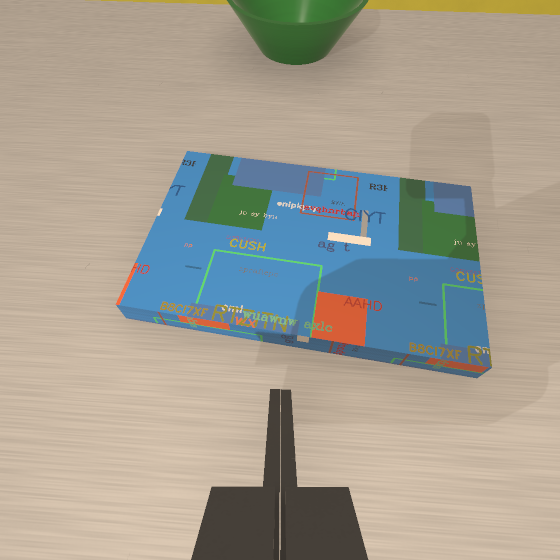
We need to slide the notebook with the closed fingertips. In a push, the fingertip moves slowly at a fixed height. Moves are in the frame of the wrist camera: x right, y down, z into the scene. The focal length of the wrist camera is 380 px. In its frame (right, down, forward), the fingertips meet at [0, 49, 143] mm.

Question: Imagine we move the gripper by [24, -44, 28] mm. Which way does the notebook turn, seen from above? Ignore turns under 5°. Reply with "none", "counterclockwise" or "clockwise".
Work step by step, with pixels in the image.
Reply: The push goes from [280, 410] to [333, 290].
In the image, it goes mostly up.
The center of mass is at [310, 247].
The push's line passes right of the center of mass.
Pushing up, right of the center of mass, turns it counterclockwise.
Answer: counterclockwise

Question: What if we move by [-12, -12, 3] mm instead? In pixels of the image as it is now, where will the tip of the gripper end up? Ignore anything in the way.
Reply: [247, 376]
